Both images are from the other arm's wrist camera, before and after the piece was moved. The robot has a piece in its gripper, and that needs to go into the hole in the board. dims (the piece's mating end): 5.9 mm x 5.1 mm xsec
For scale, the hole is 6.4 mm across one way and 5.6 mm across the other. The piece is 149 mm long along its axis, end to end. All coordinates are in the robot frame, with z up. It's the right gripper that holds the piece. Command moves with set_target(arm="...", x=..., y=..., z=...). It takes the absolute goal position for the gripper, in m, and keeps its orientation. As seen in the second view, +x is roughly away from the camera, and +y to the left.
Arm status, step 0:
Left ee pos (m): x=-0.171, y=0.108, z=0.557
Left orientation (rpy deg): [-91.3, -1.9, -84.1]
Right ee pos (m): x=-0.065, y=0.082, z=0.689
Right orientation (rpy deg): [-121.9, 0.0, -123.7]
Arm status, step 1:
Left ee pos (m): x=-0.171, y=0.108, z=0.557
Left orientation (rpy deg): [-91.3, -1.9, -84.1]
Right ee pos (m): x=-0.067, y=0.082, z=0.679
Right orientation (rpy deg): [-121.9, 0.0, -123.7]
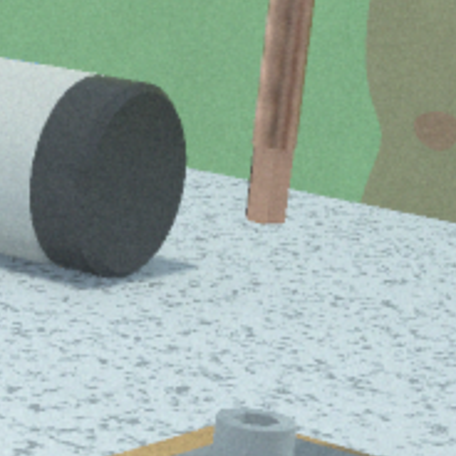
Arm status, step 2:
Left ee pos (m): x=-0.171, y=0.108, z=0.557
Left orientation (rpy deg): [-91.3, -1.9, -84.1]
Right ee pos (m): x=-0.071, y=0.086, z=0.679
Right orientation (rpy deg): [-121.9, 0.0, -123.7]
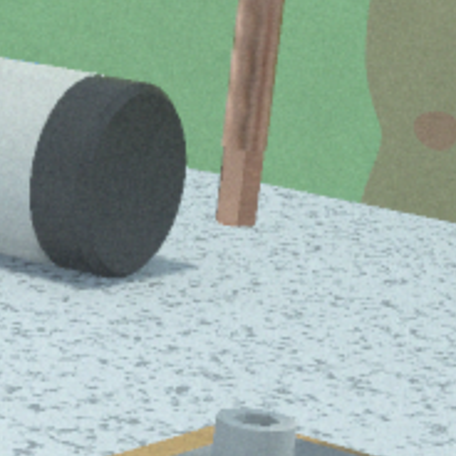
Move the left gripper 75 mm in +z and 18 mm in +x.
set_target(arm="left", x=-0.153, y=0.108, z=0.632)
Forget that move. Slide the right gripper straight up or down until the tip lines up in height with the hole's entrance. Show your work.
Now at x=-0.071, y=0.086, z=0.679
Move by x=0.000, y=0.000, z=-0.025
x: -0.071 + 0.000 = -0.071
y: 0.086 + 0.000 = 0.086
z: 0.679 - 0.025 = 0.654
Answer: set_target(arm="right", x=-0.071, y=0.086, z=0.654)
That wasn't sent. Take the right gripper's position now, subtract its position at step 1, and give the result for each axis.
x=-0.004, y=0.004, z=0.000
